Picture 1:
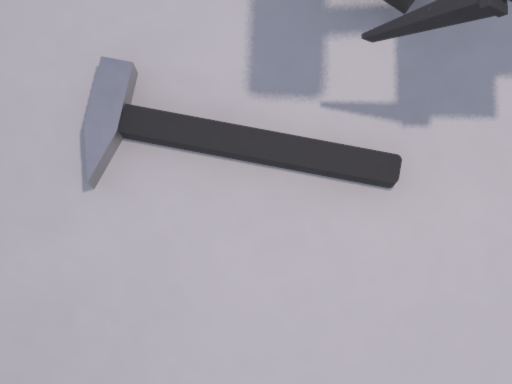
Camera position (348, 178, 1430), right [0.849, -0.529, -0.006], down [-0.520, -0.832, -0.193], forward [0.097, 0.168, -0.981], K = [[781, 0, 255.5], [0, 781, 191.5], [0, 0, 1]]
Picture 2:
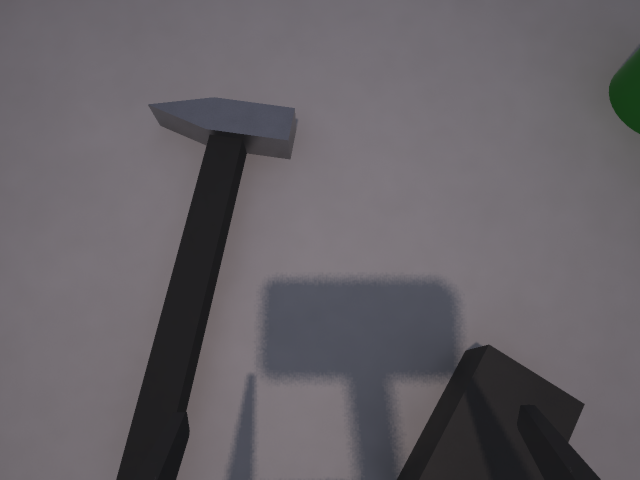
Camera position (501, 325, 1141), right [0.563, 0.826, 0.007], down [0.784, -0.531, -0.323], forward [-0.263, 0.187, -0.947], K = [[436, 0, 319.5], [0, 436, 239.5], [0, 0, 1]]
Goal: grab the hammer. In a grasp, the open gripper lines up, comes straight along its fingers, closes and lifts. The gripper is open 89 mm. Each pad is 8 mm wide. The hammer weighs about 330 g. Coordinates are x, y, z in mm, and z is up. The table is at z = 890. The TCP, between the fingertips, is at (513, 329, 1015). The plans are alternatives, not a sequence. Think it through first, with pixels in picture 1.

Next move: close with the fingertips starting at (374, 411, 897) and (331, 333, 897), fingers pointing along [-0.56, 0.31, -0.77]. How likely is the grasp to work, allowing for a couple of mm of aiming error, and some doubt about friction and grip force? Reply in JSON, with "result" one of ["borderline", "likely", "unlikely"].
Open fingertips: (120, 47) and (122, 167)
Their height above the table: 7 mm
Way in: clear.
The fingers overlap it by 19 mm from their tips.
Width at the pads: 55 mm
Once gripped, the pads press on it about 15° from head-on.
Weight: about 330 g
Center of mass: (127, 116)
The pads can hold that.
Answer: {"result": "likely"}

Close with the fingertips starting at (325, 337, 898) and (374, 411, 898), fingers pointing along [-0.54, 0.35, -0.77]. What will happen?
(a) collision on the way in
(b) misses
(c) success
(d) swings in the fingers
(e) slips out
Open fingertips: (112, 167) and (119, 46)
Their height above the table: 8 mm
Way in: clear.
The fingers overlap it by 20 mm from their tips.
Width at the pads: 62 mm
Once gripped, the pads press on it about 15° from head-on.
Weight: about 330 g
Center of mass: (127, 116)
The pads can hold that.
Answer: c

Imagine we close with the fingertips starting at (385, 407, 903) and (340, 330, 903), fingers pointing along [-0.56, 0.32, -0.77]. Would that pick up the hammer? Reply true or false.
Open fingertips: (135, 41) and (135, 162)
Their height above the table: 13 mm
Way in: clear.
The fingers overlap it by 9 mm from their tips.
Width at the pads: 52 mm
Once gripped, the pads press on it about 15° from head-on.
Weight: about 330 g
Center of mass: (127, 116)
The pads can hold that.
Answer: true

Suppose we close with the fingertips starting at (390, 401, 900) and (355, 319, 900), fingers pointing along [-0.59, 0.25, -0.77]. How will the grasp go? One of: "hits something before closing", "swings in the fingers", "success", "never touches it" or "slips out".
Open fingertips: (146, 45) and (161, 165)
Their height above the table: 10 mm
Way in: clear.
The fingers overlap it by 13 mm from their tips.
Width at the pads: 20 mm
Once gripped, the pads press on it head-on.
Weight: about 330 g
Center of mass: (127, 116)
The pads can hold that.
Answer: success
